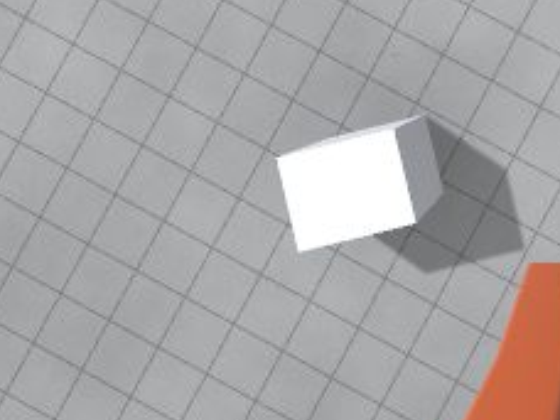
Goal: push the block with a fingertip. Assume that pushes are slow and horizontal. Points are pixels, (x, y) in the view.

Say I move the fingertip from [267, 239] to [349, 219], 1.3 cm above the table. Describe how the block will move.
It slides, and turns counterclockwise by about 30° (seen from above).
